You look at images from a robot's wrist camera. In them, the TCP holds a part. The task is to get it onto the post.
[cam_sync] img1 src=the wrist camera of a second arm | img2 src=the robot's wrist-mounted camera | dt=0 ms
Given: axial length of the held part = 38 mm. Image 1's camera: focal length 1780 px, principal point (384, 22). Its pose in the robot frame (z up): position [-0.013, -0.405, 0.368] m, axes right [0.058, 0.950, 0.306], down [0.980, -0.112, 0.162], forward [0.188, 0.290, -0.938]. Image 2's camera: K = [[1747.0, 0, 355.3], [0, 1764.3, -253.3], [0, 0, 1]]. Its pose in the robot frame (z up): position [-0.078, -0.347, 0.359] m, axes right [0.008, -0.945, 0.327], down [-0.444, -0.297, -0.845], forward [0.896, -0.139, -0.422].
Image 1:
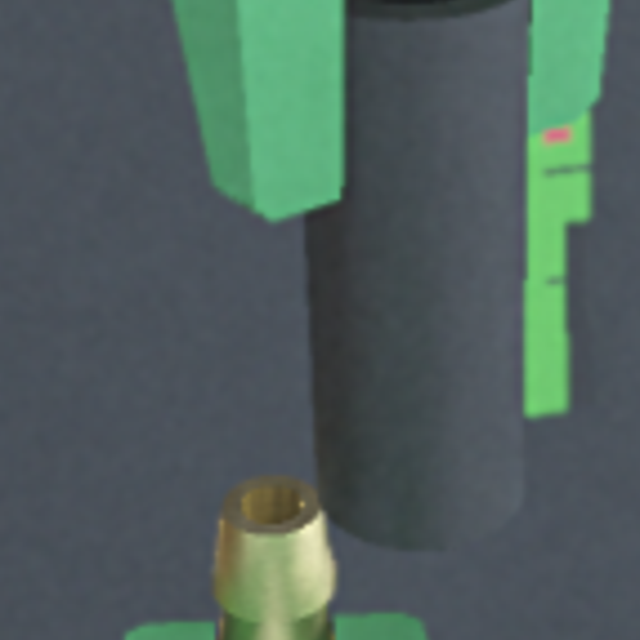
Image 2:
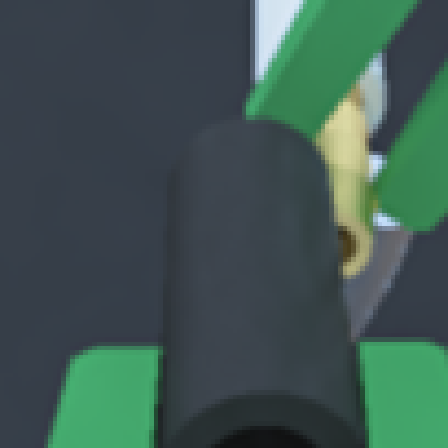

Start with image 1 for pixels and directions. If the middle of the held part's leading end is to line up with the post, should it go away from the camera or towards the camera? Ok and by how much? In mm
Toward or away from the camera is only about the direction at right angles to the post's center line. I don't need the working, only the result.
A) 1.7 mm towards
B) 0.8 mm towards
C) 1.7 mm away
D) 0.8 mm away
C
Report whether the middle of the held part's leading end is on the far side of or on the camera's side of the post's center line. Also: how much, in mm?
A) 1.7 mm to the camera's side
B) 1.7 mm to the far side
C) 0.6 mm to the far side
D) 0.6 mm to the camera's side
A
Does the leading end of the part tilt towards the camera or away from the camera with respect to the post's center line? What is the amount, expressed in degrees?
away, 1°
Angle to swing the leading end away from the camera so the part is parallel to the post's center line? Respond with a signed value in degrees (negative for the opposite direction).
-1
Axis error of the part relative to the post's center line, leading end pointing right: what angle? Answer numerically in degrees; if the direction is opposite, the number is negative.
+1
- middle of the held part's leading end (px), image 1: (420, 487)
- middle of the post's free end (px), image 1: (271, 504)
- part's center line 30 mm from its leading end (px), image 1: (413, 93)
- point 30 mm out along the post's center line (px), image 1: (262, 119)
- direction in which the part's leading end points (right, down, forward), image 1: [0.02, 0.93, 0.38]
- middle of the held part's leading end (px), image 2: (250, 189)
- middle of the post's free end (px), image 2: (333, 246)
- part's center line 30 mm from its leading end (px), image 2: (259, 409)
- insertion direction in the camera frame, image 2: [-0.06, -0.27, 0.96]
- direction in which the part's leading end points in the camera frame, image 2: [-0.08, -0.28, 0.96]
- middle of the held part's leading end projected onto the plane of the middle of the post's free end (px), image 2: (250, 174)
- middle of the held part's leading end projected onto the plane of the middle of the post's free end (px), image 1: (420, 518)
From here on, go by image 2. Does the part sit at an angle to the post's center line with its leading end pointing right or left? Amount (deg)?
left, 1°
